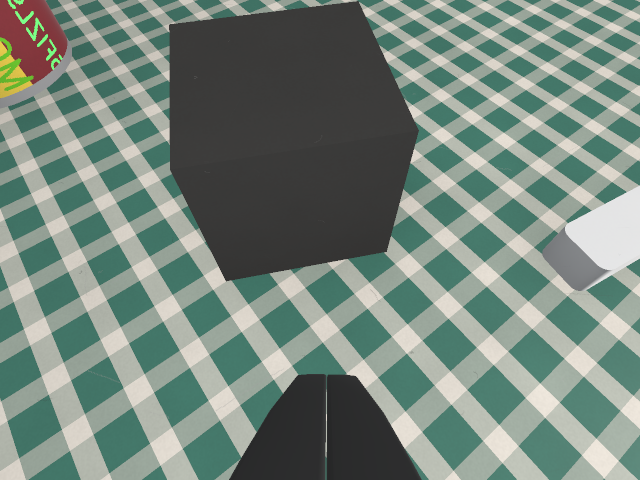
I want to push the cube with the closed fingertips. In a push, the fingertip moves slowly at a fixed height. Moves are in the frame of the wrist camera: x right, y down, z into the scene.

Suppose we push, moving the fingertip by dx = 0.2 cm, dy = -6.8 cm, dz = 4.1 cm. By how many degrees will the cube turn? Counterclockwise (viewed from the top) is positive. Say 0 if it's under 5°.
17

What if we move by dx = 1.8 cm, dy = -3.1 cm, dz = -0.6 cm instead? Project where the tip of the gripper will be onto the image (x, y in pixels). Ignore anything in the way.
(411, 248)

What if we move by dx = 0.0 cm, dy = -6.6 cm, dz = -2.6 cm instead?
(329, 39)
